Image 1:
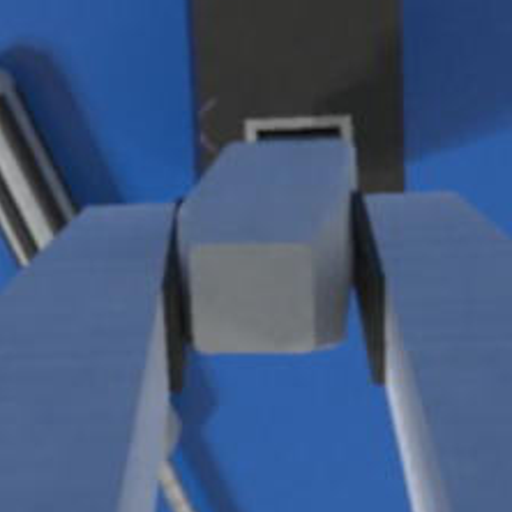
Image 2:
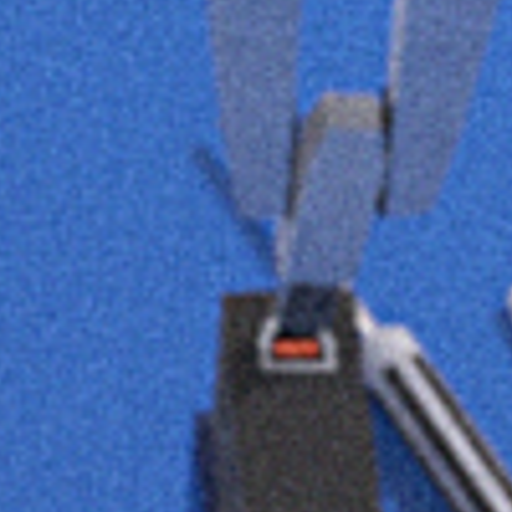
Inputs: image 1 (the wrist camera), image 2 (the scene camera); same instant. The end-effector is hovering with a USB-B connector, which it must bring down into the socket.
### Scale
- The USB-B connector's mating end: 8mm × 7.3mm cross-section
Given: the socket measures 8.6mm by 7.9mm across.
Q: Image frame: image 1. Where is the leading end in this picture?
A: [301, 173]
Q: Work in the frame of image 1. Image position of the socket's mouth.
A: [299, 166]
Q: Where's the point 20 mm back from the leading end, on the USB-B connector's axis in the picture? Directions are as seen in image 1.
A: [282, 220]
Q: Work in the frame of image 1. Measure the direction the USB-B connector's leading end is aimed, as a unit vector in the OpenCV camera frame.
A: [0.12, -0.18, 0.98]
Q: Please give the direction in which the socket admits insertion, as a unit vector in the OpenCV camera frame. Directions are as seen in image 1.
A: [0.01, -0.18, 0.98]
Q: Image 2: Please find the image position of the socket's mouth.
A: [296, 344]
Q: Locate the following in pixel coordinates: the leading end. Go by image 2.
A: [300, 314]
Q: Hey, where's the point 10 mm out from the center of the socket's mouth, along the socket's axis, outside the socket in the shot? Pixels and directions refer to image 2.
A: [301, 298]
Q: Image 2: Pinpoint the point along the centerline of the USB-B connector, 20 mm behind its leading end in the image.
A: [324, 221]
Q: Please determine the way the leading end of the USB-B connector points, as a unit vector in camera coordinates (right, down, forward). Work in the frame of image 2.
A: [-0.12, 0.68, 0.72]
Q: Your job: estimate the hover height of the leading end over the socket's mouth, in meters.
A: 0.0072
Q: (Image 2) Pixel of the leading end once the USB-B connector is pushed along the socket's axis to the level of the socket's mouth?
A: [297, 347]
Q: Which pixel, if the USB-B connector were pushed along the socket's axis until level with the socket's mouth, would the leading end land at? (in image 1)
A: [299, 159]
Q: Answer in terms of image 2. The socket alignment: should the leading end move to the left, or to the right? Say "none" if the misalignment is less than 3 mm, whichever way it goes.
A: none
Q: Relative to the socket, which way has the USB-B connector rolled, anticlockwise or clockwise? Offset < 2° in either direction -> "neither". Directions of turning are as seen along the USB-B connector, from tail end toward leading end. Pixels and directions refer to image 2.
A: neither
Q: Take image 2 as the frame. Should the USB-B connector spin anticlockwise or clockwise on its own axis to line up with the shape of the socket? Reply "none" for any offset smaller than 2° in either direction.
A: none
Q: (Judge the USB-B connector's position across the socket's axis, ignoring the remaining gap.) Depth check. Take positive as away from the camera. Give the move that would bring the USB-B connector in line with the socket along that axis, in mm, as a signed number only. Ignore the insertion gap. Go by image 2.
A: +0.7
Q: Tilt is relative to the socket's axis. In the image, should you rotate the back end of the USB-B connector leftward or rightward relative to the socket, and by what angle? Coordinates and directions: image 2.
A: Leftward, 6°
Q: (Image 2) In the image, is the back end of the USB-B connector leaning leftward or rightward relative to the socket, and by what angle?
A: Rightward, 6°
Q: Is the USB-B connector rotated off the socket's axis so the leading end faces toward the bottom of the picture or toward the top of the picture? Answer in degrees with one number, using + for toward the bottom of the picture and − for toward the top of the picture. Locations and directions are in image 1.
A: 0
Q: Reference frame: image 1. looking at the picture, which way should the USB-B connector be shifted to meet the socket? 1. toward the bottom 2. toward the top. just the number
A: 1
